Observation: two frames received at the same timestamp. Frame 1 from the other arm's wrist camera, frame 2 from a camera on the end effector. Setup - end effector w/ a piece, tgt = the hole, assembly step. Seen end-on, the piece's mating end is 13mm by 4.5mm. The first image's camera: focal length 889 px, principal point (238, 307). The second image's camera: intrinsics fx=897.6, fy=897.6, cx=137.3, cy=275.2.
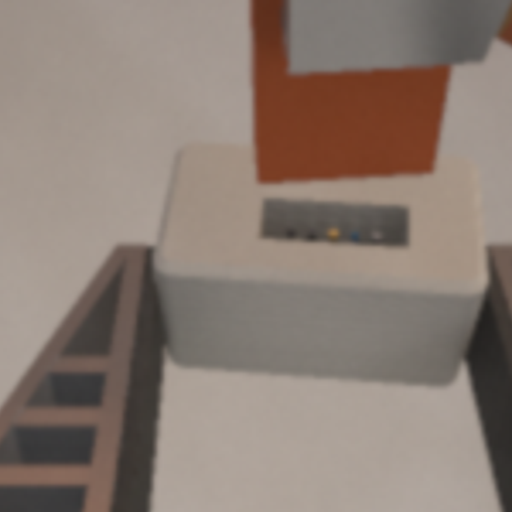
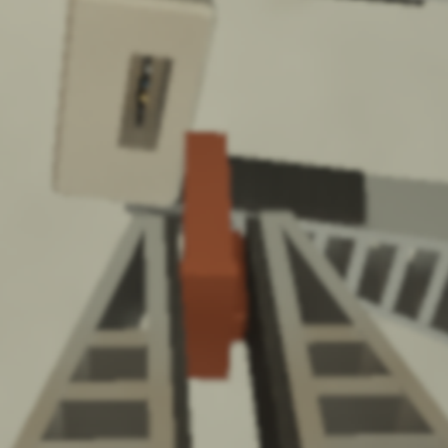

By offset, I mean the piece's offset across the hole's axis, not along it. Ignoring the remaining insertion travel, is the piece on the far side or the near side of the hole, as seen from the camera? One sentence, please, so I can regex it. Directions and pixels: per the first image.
It is on the near side.
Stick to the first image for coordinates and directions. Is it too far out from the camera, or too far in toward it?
Too far in toward the camera, 6.6 mm.
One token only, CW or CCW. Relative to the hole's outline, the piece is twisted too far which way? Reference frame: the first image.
CCW
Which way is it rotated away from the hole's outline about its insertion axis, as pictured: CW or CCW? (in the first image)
CCW
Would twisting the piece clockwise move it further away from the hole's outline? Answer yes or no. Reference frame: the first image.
No
